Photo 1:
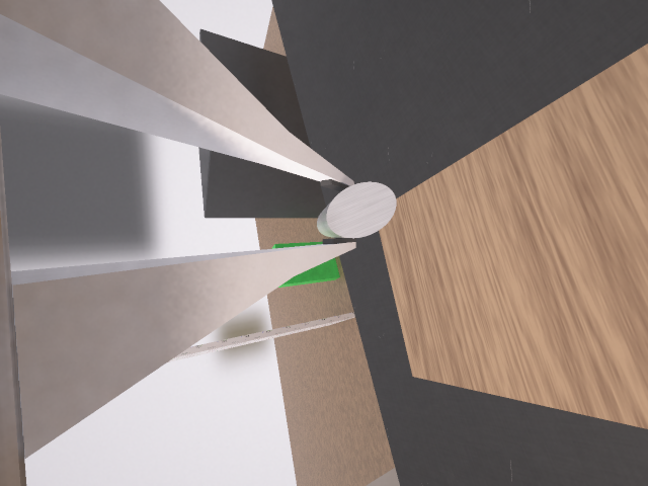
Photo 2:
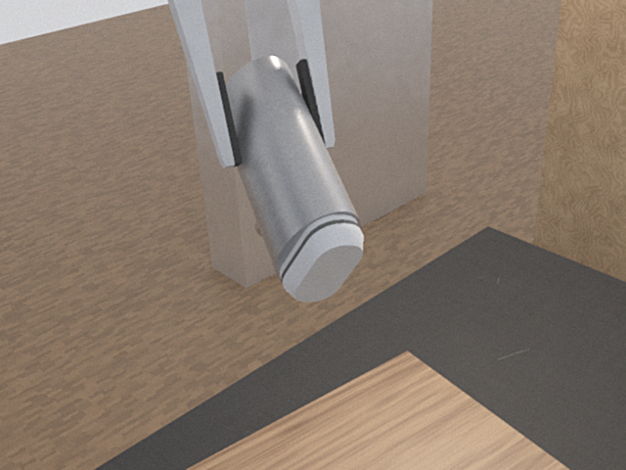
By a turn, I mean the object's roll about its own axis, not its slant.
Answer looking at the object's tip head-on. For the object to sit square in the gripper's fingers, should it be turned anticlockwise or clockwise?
anticlockwise
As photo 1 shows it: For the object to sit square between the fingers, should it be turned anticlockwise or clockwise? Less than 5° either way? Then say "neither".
clockwise
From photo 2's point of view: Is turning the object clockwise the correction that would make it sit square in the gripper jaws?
no
